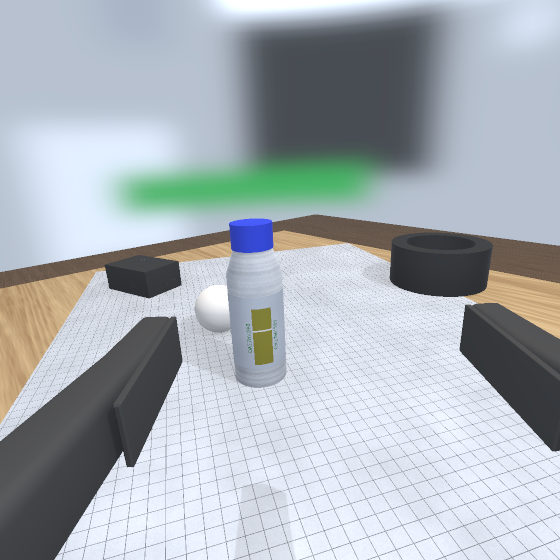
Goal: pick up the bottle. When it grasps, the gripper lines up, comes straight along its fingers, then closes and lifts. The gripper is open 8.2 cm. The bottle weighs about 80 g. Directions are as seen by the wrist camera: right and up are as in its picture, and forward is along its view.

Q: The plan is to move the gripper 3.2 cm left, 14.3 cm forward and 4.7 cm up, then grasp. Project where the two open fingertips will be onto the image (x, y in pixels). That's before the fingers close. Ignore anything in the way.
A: [189, 236] and [310, 231]

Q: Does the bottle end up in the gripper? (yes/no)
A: yes
